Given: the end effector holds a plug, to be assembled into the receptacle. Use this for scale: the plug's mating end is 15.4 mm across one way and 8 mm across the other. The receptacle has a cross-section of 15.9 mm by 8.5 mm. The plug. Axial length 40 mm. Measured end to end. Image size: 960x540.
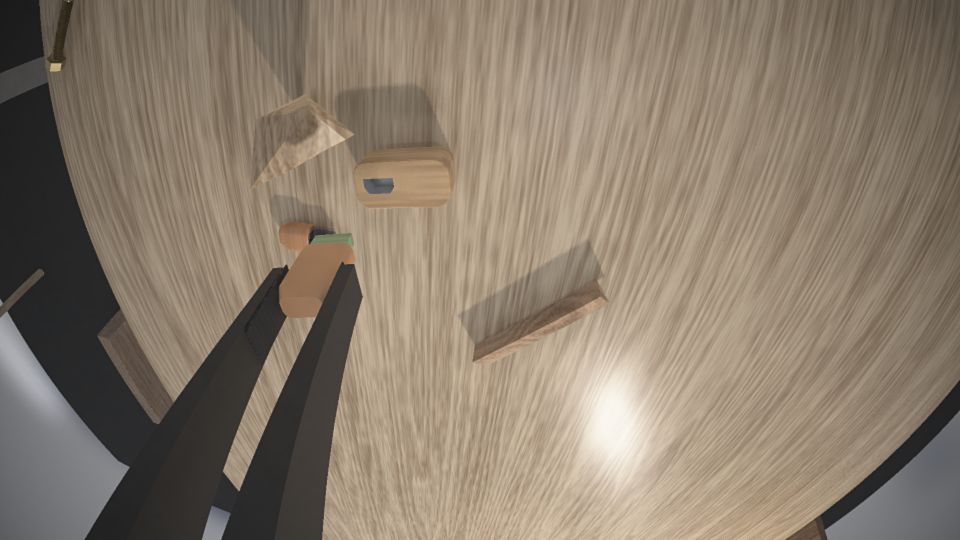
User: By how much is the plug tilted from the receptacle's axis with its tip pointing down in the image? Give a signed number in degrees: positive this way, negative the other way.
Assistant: 0
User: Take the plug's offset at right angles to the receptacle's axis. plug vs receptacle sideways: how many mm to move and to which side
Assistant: 1.4 mm, right
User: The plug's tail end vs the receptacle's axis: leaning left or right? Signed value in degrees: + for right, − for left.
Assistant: 5
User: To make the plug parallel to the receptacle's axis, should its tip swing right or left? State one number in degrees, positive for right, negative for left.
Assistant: 5
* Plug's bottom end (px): (335, 242)
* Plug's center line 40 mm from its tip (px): (302, 307)
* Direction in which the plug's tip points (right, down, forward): [0.00, -0.57, 0.82]
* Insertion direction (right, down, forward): [0.09, -0.57, 0.82]
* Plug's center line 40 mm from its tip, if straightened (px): (292, 307)
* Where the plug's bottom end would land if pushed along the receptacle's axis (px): (376, 186)
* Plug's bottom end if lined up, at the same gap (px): (338, 242)
